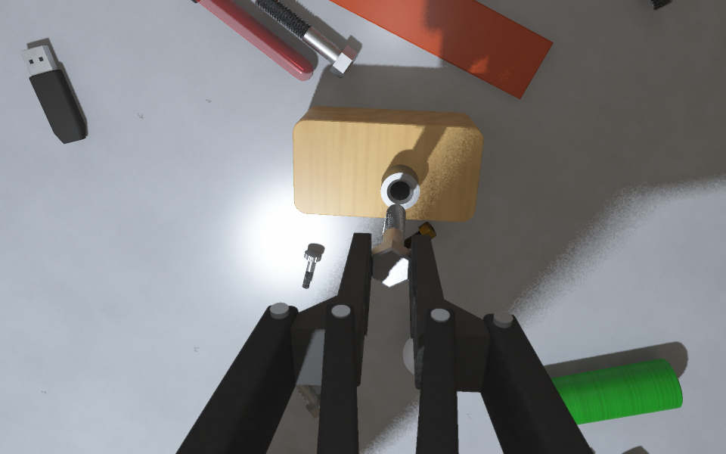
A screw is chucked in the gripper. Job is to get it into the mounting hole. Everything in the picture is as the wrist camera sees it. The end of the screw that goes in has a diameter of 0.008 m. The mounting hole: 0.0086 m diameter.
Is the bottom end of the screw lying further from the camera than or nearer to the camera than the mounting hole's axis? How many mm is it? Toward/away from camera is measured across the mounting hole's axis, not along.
4 mm further
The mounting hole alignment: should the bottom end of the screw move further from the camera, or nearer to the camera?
nearer
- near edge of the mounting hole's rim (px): (400, 182)
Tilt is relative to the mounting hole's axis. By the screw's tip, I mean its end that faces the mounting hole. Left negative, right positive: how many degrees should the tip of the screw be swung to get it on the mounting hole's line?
-2°
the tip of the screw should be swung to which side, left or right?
left
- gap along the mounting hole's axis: 15 mm
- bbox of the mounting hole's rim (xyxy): [390, 182, 410, 201]
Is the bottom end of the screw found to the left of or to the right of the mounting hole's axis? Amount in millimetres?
2 mm left
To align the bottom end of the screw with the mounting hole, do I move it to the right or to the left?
right
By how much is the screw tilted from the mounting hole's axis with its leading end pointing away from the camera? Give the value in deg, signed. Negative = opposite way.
0
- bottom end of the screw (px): (396, 212)
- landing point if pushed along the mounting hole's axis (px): (396, 201)
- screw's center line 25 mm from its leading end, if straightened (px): (396, 237)
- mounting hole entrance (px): (400, 191)
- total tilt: 2°
